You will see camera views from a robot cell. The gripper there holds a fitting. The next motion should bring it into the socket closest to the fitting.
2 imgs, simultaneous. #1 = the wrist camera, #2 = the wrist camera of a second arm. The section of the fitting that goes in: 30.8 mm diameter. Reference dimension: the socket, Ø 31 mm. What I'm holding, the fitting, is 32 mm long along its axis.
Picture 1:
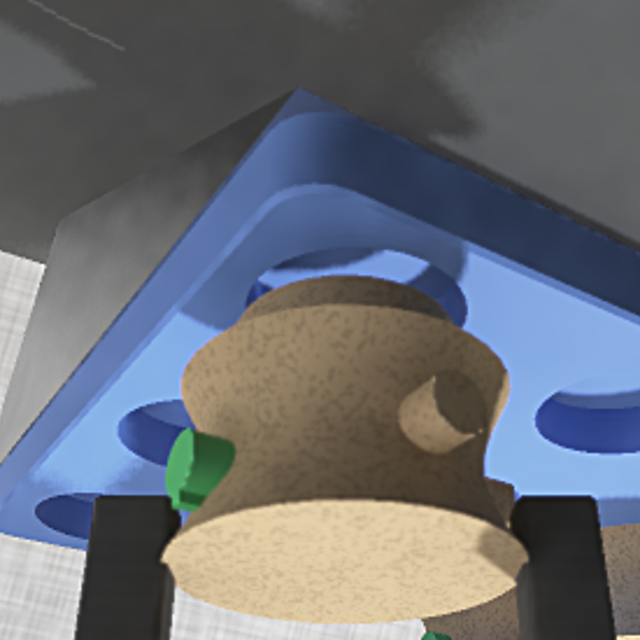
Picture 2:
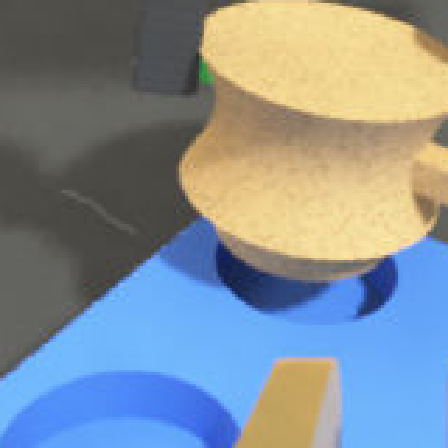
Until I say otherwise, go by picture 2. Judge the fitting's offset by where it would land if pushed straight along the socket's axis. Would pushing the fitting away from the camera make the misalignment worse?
Yes

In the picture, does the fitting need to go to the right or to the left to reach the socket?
It needs to go to the right.

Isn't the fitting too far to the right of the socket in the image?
No

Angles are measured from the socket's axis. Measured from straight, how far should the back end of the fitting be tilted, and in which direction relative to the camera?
2°, toward the camera

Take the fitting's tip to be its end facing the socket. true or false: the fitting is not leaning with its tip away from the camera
true

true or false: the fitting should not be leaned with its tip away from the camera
false
